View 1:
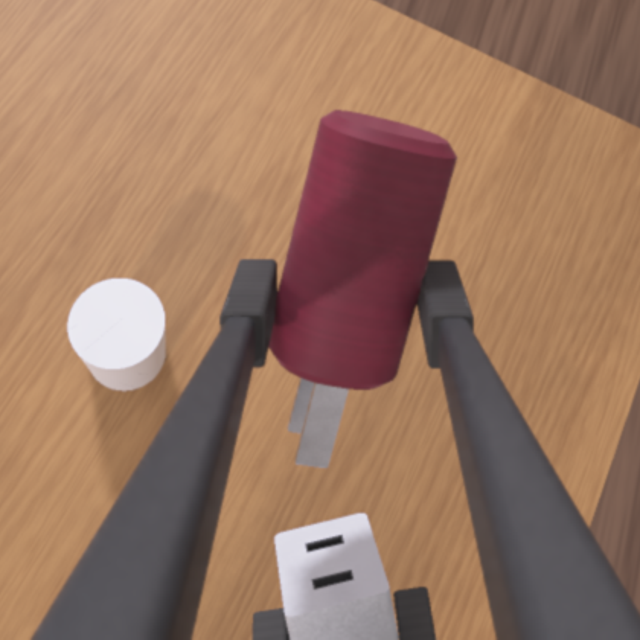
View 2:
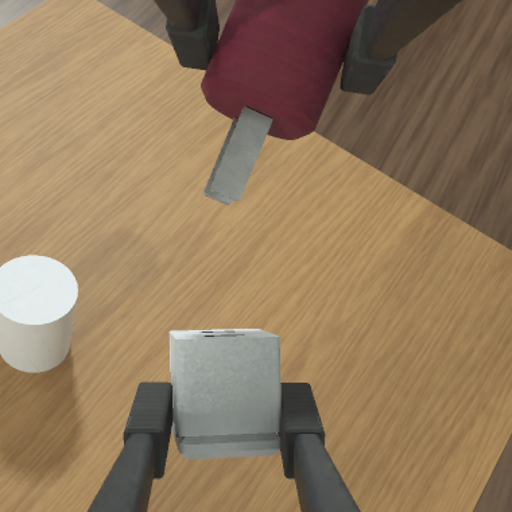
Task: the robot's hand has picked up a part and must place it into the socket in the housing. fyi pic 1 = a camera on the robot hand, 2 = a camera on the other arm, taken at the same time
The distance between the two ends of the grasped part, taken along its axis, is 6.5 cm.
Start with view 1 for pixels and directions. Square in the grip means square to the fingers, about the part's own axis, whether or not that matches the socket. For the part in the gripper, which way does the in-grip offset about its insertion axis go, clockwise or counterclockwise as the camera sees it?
counterclockwise
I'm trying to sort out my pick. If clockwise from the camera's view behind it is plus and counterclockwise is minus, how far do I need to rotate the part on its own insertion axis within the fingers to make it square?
10°
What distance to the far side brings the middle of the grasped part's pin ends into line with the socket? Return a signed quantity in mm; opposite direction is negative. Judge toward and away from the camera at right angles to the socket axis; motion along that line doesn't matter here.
5
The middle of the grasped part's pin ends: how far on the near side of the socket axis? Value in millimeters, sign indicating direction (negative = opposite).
5
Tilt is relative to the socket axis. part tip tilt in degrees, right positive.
-24
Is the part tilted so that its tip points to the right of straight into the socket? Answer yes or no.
no
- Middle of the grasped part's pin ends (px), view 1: [306, 448]
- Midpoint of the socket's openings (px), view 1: [328, 560]
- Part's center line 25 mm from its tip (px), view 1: [337, 329]
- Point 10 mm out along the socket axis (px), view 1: [320, 518]
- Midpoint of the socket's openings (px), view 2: [220, 333]
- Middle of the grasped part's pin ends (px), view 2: [219, 198]
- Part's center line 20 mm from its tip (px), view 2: [257, 108]
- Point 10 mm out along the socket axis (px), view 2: [219, 286]
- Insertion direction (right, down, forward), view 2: [0.02, 1.00, 0.05]
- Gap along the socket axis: 28 mm
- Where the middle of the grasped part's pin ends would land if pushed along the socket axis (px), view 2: [222, 335]
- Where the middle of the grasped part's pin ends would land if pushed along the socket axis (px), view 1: [331, 574]
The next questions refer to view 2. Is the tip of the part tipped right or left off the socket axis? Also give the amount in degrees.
24° left
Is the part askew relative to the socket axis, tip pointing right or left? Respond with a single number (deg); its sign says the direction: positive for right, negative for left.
-24
